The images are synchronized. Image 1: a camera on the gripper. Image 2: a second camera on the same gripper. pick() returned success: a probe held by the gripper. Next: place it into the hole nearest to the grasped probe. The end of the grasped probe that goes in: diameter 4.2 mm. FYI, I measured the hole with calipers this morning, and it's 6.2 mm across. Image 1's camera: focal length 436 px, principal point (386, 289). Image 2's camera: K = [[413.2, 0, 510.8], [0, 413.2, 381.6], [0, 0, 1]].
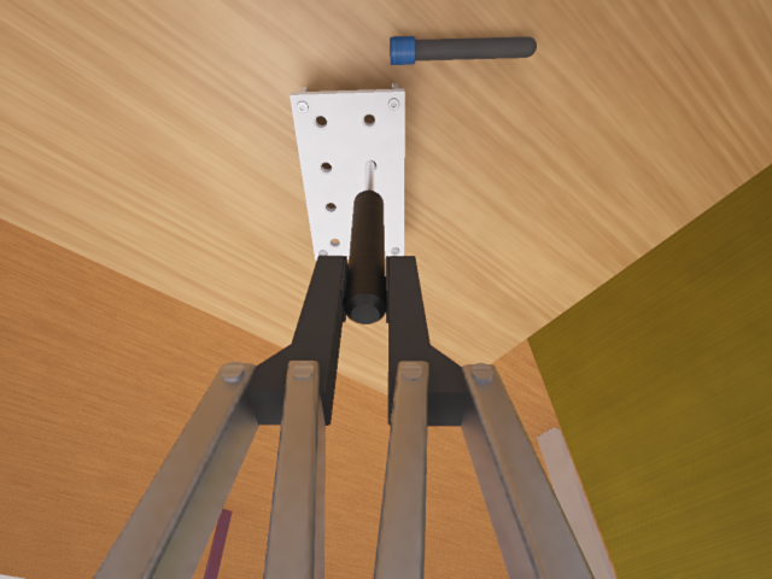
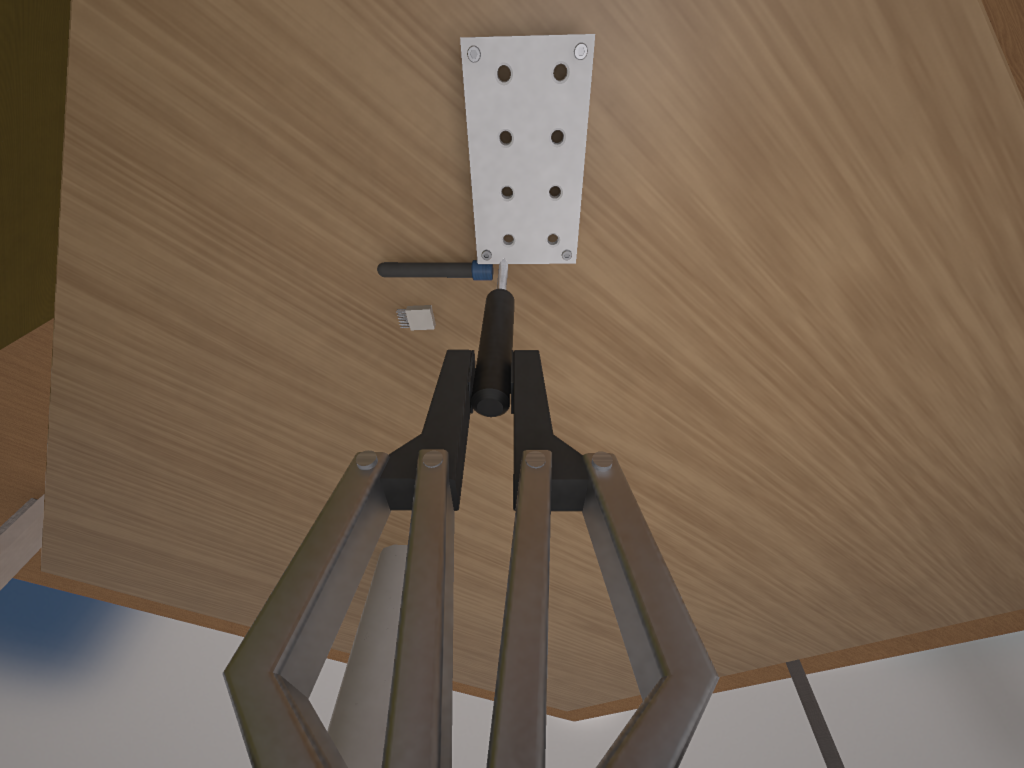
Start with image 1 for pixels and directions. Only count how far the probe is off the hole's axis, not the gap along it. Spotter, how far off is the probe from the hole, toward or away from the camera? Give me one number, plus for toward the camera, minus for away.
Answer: -5.0 mm
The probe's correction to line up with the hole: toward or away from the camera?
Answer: Toward
